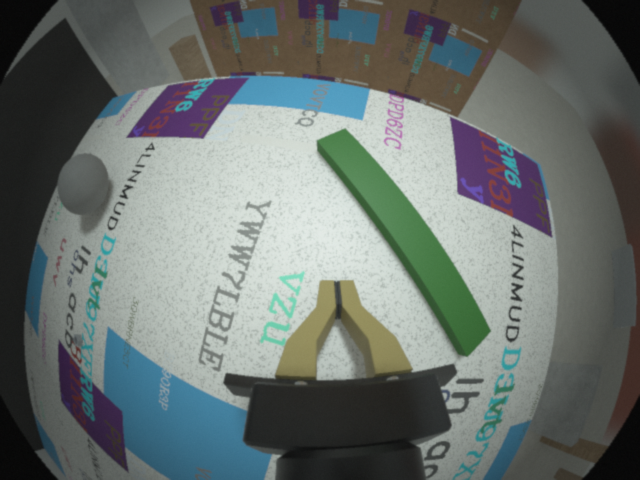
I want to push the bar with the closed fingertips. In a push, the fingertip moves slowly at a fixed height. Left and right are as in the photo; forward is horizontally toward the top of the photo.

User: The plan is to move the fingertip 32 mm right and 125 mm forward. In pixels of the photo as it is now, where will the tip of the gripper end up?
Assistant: (369, 134)

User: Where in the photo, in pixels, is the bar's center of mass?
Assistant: (408, 234)

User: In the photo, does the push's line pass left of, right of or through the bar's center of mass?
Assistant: Left of it

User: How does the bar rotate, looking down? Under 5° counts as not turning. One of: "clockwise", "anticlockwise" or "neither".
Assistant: clockwise
